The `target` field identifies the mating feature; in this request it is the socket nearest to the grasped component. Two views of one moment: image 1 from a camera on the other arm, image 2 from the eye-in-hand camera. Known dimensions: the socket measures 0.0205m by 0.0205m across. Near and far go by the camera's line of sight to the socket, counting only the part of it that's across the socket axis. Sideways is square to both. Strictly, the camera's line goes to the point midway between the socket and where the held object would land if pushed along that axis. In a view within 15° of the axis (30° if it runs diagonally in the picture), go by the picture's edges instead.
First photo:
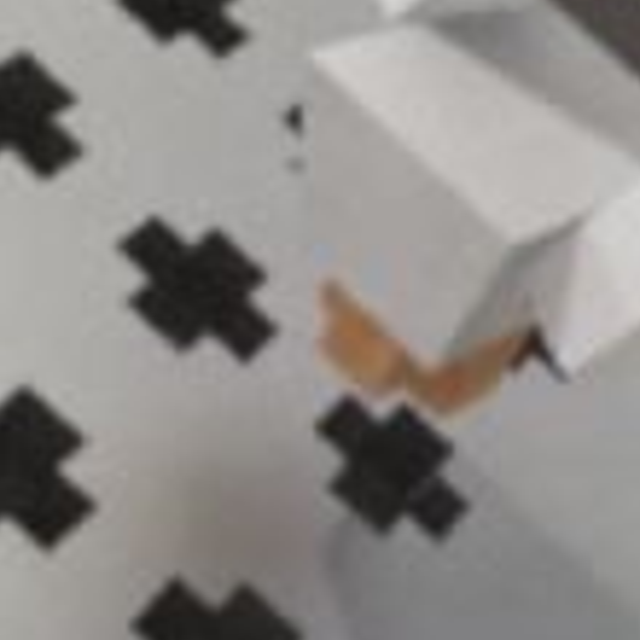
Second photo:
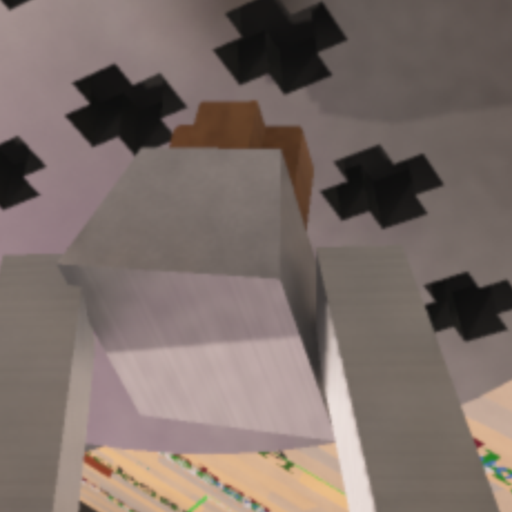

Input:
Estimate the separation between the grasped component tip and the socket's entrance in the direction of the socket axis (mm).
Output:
16 mm
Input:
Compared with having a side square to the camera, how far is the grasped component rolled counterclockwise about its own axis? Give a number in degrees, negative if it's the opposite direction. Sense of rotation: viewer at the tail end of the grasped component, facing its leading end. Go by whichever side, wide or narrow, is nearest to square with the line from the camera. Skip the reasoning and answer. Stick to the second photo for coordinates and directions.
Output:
21
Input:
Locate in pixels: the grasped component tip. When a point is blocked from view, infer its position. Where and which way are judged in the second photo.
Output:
(244, 143)
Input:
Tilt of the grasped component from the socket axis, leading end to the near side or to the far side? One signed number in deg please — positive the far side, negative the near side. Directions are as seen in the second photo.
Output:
-5
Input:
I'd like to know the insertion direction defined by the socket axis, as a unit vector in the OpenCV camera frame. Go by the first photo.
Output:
[-0.52, 0.49, 0.70]
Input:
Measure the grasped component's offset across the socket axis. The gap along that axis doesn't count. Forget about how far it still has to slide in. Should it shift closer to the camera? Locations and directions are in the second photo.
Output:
Yes
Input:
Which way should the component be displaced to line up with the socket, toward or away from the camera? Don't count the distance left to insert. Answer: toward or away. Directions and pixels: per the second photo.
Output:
toward
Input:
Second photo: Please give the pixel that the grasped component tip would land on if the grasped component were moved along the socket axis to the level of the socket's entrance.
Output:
(241, 72)
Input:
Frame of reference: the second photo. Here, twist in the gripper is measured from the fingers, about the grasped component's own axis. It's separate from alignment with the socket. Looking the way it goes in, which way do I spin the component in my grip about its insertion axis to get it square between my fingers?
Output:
Clockwise
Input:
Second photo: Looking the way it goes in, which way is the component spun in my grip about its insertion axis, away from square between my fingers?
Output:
Counterclockwise
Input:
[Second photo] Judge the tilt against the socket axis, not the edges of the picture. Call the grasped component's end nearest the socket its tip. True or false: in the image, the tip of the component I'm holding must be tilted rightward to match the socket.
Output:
False
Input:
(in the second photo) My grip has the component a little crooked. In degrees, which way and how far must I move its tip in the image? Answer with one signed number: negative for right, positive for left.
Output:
11°
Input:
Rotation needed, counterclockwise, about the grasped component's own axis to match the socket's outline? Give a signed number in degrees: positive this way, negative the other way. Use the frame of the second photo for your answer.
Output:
17
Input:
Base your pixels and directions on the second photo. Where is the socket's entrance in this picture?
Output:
(279, 44)
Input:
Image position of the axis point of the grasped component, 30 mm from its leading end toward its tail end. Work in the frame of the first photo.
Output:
(511, 135)
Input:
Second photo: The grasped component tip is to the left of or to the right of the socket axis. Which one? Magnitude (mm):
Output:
Left, 7 mm
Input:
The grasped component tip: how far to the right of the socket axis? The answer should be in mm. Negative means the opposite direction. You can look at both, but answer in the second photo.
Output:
-7
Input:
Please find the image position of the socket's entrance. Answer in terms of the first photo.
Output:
(393, 467)
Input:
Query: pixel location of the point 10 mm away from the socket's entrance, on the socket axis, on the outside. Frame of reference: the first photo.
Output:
(438, 422)
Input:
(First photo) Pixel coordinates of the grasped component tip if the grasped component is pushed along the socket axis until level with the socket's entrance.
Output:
(331, 428)
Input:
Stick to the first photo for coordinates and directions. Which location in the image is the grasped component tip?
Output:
(403, 349)
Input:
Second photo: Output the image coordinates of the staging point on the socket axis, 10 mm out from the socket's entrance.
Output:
(283, 86)
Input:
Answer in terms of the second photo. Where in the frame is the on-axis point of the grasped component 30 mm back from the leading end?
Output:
(206, 328)
